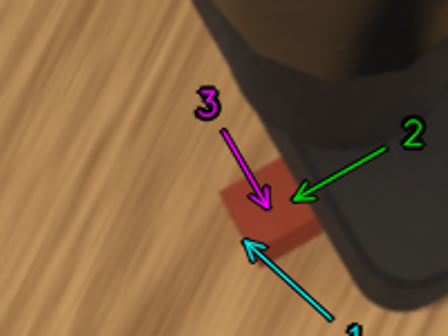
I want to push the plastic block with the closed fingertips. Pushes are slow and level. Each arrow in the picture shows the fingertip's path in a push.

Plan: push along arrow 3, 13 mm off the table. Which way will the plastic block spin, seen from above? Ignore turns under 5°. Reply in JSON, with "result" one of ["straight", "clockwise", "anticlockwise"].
{"result": "straight"}
